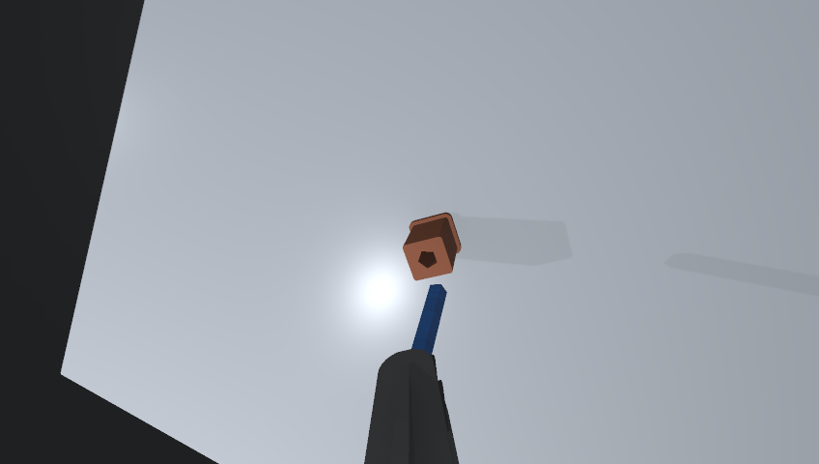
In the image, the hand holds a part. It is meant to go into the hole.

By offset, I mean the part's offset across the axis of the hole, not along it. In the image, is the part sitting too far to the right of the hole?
Yes

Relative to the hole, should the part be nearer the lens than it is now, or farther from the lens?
Nearer

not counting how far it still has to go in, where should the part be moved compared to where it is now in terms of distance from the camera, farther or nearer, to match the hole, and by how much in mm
nearer, 1.1 mm

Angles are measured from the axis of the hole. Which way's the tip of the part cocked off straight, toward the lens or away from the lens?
Toward

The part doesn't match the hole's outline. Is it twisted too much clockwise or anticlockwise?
anticlockwise

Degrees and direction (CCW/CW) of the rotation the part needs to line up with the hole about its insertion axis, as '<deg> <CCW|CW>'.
11 CW

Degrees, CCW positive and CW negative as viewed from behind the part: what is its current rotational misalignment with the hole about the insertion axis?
11°
